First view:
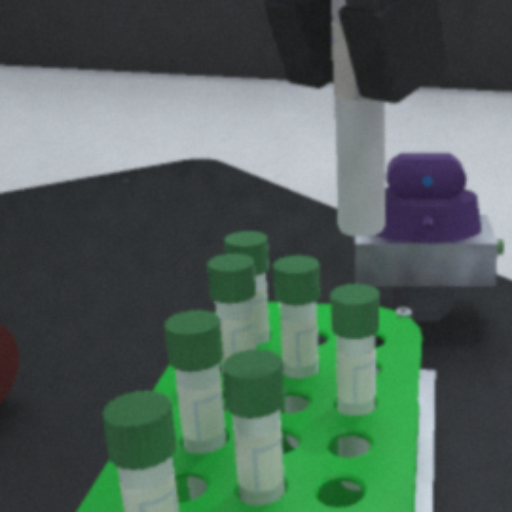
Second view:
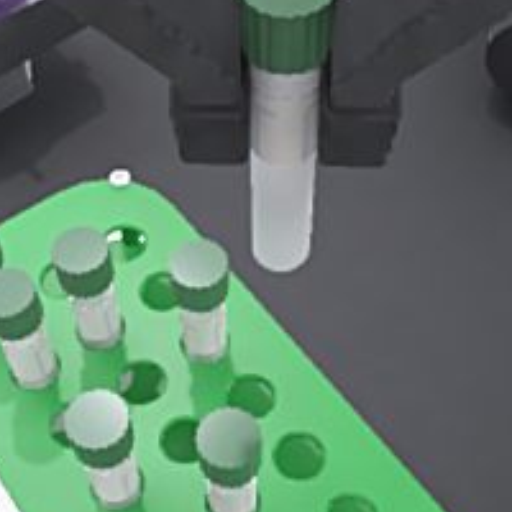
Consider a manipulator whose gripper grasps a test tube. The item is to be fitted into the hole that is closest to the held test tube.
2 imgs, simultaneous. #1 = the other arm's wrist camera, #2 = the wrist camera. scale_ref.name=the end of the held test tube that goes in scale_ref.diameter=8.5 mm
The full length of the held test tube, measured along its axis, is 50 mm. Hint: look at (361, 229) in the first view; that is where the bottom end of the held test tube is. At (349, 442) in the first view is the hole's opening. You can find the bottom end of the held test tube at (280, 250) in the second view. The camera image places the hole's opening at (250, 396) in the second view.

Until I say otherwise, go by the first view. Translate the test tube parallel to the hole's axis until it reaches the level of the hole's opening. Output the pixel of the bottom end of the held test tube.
(363, 453)
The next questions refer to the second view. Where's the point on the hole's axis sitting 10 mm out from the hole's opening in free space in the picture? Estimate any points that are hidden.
(250, 372)
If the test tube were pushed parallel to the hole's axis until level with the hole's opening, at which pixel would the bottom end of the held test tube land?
(275, 400)
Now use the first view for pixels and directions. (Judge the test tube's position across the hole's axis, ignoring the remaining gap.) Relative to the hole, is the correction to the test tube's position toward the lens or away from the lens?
Away from the lens
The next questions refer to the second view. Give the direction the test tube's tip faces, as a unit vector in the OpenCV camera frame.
[0.04, 0.53, 0.84]
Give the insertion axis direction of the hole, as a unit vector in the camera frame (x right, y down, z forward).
[0.03, 0.54, 0.84]
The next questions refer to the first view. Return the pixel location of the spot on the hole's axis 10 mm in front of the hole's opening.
(348, 402)
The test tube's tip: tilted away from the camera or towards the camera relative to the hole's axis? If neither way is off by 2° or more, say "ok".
ok
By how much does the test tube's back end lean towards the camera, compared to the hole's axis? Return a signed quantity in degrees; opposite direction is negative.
0.0
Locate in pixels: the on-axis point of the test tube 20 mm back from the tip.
(359, 121)
